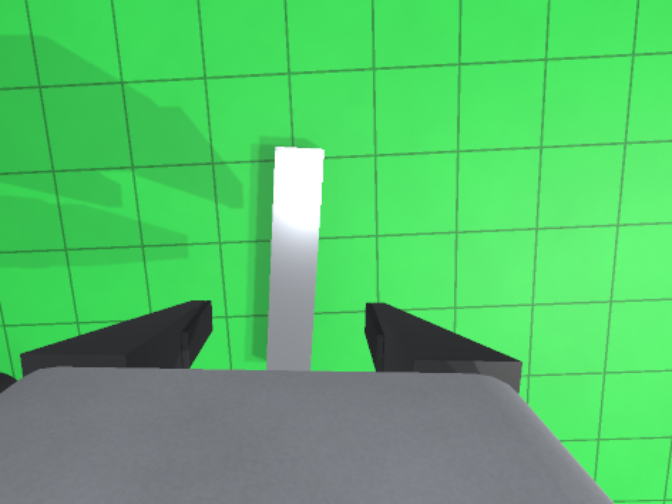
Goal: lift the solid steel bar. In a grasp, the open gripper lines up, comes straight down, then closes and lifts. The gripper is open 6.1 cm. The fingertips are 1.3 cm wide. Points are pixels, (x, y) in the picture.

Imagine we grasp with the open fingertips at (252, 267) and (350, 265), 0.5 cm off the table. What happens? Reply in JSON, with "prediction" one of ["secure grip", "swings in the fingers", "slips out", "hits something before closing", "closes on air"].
{"prediction": "secure grip"}
